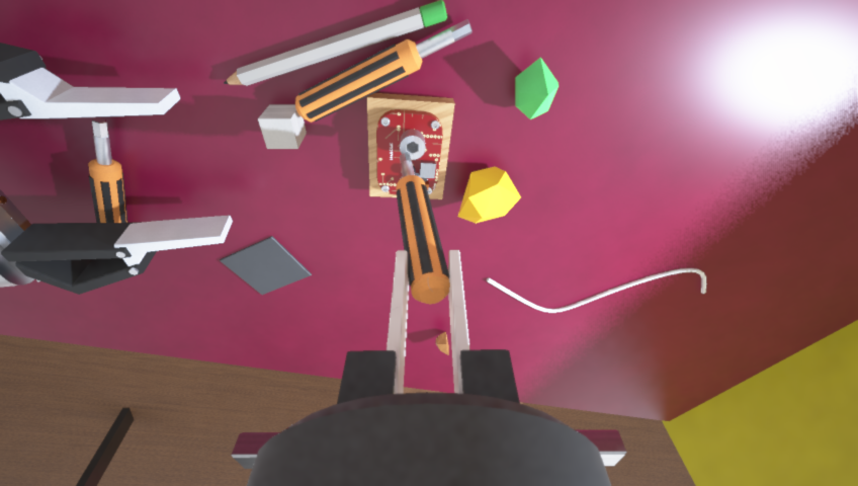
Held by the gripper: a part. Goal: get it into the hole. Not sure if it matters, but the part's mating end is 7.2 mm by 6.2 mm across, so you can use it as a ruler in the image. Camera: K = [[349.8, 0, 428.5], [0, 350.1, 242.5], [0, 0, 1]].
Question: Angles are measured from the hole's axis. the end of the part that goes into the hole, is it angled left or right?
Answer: left
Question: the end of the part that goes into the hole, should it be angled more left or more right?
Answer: right
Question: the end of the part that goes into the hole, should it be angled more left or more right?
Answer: right
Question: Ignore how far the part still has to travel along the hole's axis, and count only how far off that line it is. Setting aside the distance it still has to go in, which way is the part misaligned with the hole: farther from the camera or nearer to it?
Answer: Farther
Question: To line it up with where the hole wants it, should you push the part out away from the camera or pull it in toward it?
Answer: Pull in
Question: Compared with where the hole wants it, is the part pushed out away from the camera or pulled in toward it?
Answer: Pushed out
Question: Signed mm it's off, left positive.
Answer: 5 mm
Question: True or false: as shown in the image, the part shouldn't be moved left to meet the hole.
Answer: True
